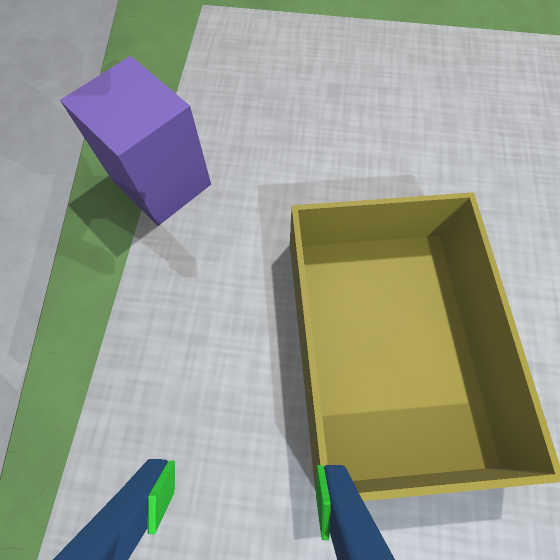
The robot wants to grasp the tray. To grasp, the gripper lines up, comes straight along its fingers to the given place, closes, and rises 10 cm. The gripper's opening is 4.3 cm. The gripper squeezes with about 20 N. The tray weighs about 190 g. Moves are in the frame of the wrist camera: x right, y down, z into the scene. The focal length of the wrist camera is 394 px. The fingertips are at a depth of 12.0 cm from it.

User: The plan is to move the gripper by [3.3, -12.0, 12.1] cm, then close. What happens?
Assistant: The fingers miss it, and close on air.

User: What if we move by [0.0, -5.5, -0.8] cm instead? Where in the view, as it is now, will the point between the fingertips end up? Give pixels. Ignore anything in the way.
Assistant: [243, 297]
